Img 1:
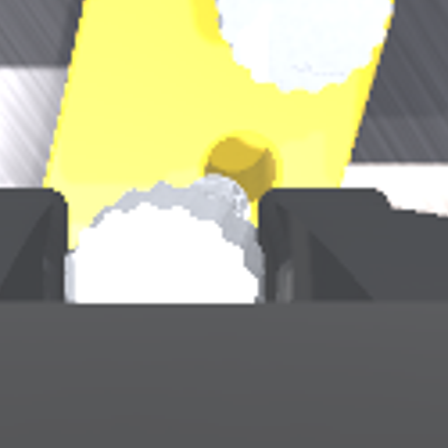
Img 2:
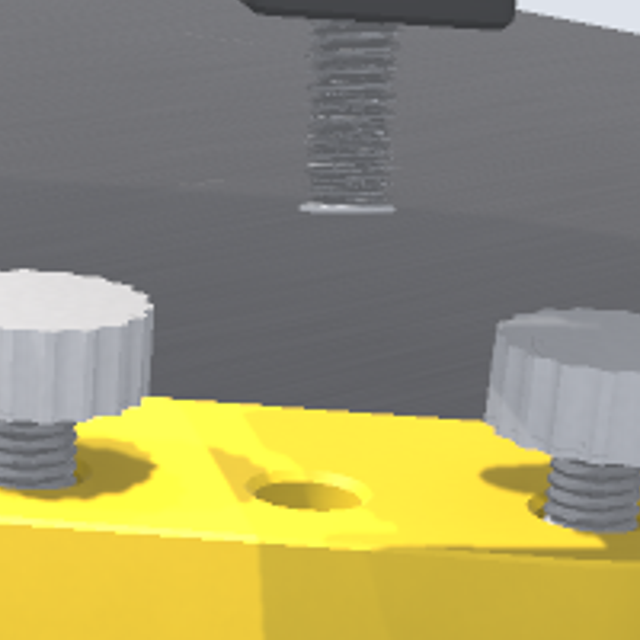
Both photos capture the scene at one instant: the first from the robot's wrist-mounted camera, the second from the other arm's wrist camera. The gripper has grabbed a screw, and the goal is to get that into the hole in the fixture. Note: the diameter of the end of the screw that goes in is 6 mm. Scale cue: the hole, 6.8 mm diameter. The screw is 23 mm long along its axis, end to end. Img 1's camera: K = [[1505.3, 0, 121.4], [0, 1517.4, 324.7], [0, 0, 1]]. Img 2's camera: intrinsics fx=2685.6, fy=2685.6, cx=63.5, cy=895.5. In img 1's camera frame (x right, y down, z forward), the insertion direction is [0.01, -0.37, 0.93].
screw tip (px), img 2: (346, 212)

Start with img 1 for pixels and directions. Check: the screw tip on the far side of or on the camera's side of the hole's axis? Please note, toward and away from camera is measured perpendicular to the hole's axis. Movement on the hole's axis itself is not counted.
camera's side

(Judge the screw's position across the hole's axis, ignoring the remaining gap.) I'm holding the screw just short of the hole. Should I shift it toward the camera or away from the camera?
I should shift it away from the camera.
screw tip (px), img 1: (215, 208)
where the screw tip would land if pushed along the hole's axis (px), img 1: (207, 155)
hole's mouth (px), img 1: (241, 172)
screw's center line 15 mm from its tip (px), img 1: (180, 267)
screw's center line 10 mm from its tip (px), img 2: (353, 40)

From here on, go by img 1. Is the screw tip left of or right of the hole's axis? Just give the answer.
left

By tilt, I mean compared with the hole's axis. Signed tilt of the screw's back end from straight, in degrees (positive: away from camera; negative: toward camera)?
-3°
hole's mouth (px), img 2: (308, 490)
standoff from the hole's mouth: 16.6 mm

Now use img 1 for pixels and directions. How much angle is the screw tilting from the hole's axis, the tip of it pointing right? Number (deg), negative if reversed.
12

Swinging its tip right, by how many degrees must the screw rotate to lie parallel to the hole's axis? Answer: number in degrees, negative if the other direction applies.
-12
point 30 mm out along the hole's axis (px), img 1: (266, 283)
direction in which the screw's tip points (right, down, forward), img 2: [-0.02, 0.97, 0.25]
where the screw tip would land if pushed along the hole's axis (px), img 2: (322, 473)

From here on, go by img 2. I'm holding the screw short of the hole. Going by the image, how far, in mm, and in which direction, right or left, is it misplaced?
0.8 mm, right
